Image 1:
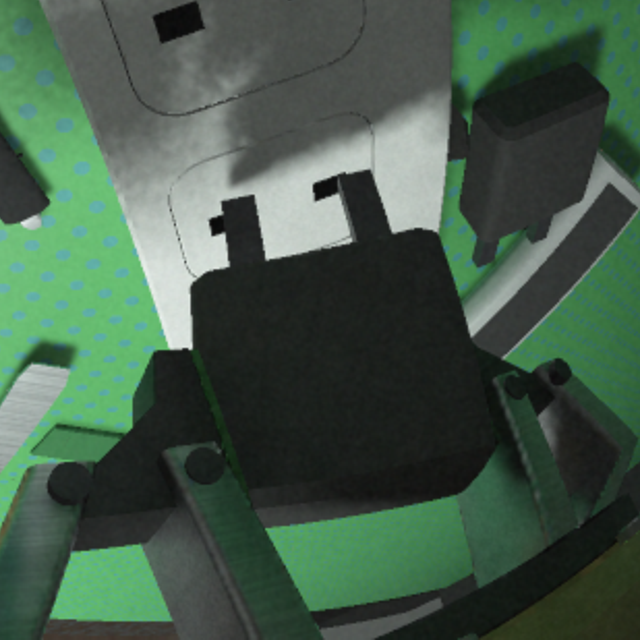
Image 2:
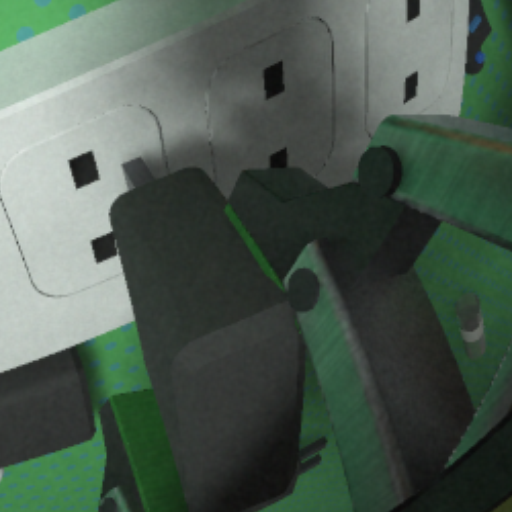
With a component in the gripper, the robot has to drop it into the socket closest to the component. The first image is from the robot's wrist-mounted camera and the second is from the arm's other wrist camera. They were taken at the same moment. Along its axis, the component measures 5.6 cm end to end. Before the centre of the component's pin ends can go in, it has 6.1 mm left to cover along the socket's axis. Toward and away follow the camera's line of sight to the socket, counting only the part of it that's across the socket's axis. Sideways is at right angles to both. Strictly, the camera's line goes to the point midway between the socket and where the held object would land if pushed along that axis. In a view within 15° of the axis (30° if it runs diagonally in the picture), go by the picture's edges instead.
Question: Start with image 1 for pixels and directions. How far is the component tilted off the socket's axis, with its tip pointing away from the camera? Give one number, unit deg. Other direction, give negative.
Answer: -3
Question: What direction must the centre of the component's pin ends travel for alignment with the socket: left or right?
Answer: Left
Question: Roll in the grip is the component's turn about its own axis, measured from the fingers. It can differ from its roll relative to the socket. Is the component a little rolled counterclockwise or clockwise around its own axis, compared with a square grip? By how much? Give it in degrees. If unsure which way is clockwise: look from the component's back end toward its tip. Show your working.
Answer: Across its tip, its midline runs from (221, 206) to (369, 174)
Square in the fingers, that would run from (226, 178) to (359, 201)
So it's rolled about 30° counterclockwise
Answer: 30° counterclockwise
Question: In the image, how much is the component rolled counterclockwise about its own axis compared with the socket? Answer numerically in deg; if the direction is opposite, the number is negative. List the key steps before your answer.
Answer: Across its tip, its midline runs from (221, 206) to (369, 174)
Matched to the socket, that would run from (221, 205) to (369, 174)
So it's rolled about 1° counterclockwise
Answer: 1
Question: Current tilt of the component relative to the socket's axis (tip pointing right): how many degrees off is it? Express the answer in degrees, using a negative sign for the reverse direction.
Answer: 11
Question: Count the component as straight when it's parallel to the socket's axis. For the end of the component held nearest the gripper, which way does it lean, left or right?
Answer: left
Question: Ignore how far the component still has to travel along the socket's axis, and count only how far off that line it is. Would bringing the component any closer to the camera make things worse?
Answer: Yes
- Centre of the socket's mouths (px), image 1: (279, 204)
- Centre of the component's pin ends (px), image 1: (296, 190)
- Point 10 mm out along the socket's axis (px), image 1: (296, 240)
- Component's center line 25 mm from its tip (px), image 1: (322, 311)
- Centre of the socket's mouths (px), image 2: (95, 211)
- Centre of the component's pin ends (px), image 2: (145, 219)
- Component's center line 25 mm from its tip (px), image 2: (185, 297)
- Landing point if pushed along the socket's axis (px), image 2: (134, 201)
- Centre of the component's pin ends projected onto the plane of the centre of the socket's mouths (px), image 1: (285, 169)
